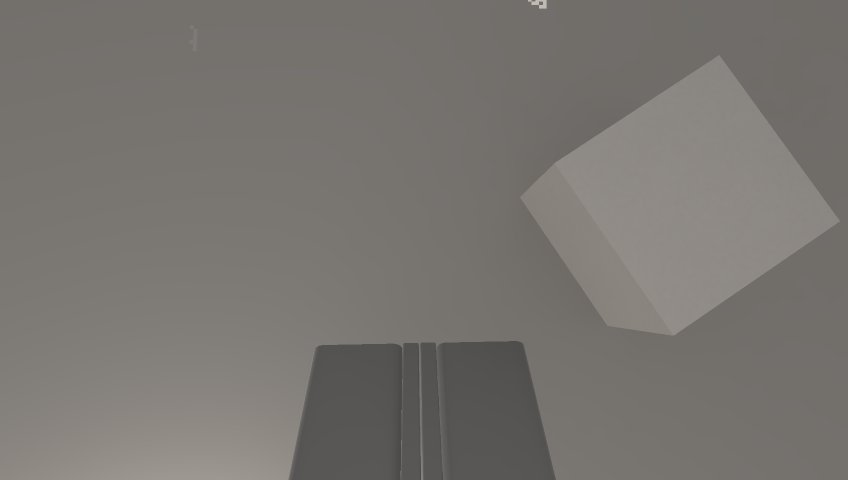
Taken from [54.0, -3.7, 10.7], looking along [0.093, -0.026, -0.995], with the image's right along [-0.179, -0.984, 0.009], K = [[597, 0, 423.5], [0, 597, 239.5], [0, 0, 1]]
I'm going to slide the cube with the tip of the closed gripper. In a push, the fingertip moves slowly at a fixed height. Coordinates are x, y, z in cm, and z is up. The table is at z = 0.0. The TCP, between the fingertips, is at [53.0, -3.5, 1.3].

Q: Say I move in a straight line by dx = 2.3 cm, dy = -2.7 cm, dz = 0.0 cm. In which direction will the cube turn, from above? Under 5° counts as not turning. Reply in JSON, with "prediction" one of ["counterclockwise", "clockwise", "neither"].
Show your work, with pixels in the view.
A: The push goes from [419, 364] to [559, 192].
In the view, it goes mostly up.
The center of mass is at [656, 207].
The push's line passes left of the center of mass.
Pushing up, left of the center of mass, turns it clockwise.
Answer: {"prediction": "clockwise"}
